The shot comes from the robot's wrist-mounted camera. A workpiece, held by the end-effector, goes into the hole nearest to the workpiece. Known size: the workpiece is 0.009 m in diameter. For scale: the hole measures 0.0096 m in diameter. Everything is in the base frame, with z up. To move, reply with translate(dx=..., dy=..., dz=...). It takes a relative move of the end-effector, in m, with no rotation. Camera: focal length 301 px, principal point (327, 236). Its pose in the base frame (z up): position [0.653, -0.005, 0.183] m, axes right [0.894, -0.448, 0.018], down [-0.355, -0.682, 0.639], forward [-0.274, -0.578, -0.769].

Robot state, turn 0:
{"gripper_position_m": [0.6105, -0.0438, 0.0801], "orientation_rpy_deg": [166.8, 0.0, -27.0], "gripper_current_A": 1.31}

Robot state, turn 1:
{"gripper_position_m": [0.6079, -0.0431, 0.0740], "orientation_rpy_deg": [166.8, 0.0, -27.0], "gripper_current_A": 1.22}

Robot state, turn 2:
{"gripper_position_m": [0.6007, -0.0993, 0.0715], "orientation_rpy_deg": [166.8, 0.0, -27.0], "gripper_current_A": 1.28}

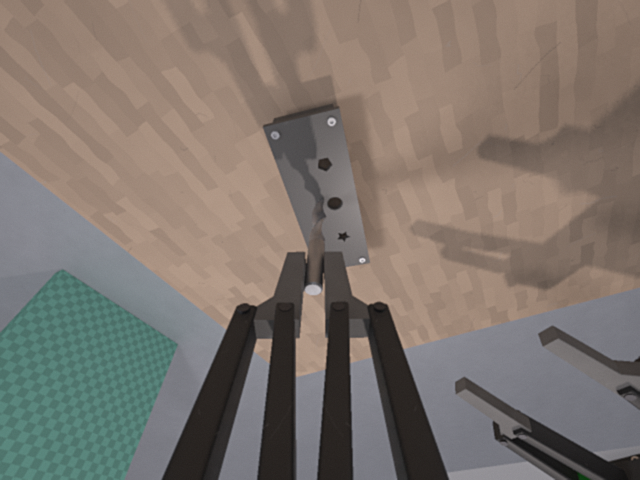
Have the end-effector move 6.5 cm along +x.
translate(dx=0.0650, dy=0.0000, dz=0.0000)

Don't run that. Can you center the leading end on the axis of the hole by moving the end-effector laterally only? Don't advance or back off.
translate(dx=0.0079, dy=-0.0056, dz=0.0000)
